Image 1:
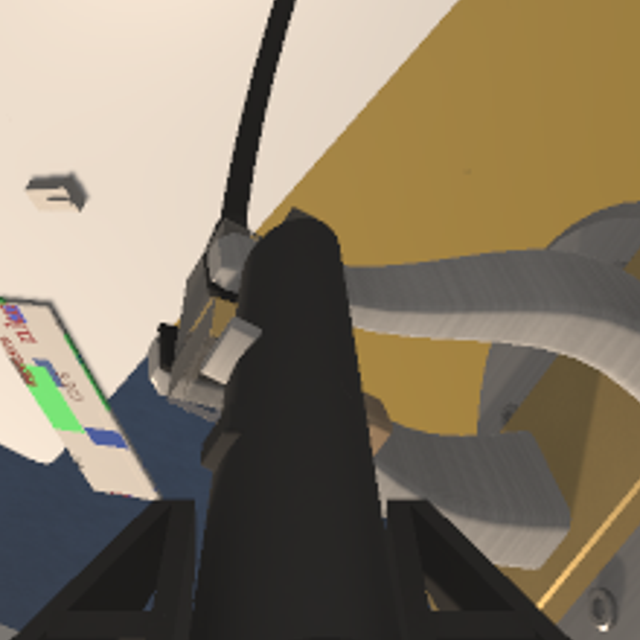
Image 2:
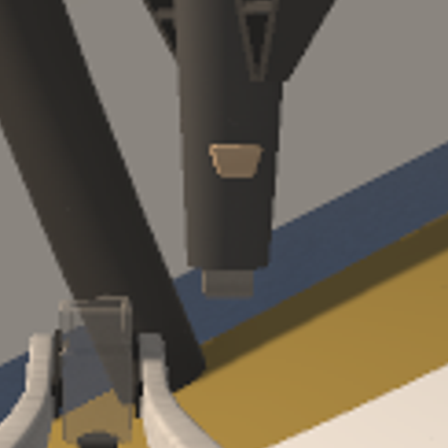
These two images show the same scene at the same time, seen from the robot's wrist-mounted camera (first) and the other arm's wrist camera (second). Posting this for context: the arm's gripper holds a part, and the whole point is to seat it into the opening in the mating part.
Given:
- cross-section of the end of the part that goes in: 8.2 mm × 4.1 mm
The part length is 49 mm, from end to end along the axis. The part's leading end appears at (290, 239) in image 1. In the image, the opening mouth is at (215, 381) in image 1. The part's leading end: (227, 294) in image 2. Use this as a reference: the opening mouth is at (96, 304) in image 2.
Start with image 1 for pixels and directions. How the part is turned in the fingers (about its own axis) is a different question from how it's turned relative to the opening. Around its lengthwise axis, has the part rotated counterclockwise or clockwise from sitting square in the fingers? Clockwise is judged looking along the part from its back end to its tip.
clockwise
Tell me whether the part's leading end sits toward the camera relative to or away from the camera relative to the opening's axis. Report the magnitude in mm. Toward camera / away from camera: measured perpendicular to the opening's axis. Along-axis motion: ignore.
20.7 mm toward
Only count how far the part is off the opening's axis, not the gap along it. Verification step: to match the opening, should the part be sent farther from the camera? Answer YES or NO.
YES
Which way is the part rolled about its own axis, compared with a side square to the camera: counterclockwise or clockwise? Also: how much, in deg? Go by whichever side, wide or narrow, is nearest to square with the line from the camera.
30 deg clockwise
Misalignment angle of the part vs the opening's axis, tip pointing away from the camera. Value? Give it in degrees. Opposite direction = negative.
0
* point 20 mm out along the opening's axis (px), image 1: (199, 539)
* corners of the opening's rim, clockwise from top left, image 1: (216, 347), (248, 363), (215, 414), (183, 399)
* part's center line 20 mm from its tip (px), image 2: (229, 174)
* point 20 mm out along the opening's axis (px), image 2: (94, 181)
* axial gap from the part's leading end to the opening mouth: 0.8 mm
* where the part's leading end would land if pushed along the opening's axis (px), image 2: (227, 299)
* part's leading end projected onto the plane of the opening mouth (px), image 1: (290, 235)
